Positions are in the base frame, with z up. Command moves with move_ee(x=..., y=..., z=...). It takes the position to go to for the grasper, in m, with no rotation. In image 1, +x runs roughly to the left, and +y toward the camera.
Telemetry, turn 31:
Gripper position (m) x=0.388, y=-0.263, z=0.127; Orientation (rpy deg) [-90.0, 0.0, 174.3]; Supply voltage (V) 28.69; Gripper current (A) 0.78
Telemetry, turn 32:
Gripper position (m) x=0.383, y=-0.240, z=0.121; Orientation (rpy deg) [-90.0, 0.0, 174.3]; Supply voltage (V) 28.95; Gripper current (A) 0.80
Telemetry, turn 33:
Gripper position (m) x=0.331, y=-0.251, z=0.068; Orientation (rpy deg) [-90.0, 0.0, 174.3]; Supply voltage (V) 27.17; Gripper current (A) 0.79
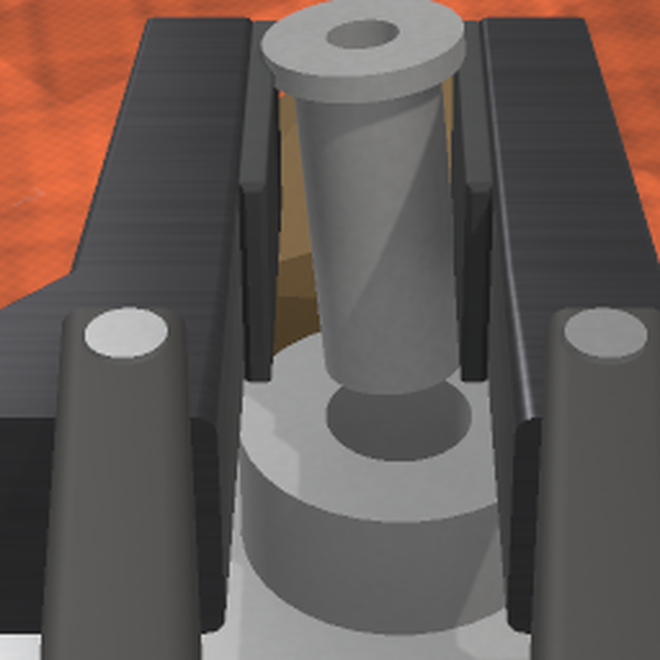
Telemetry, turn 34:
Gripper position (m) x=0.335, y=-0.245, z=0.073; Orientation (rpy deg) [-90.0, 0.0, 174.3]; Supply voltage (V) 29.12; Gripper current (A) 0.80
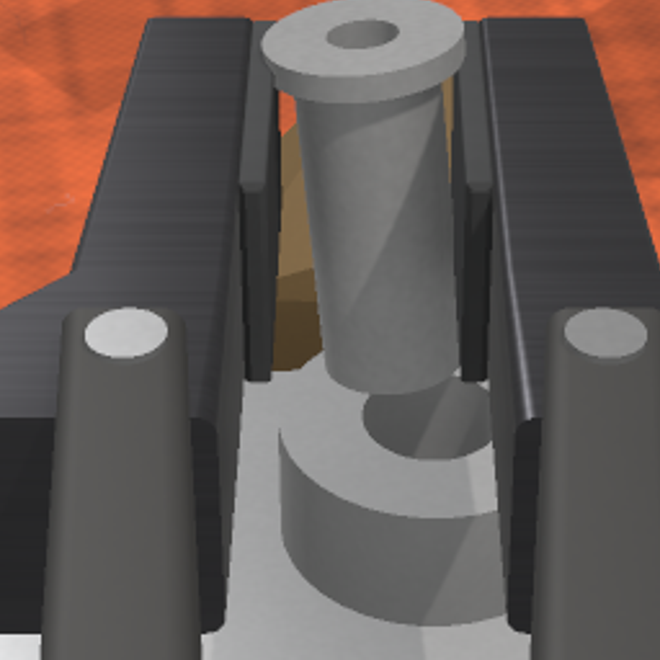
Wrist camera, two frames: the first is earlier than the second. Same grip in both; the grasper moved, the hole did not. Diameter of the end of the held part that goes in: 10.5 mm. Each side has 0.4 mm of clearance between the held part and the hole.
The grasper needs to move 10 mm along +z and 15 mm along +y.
move_ee(x=0.335, y=-0.230, z=0.083)
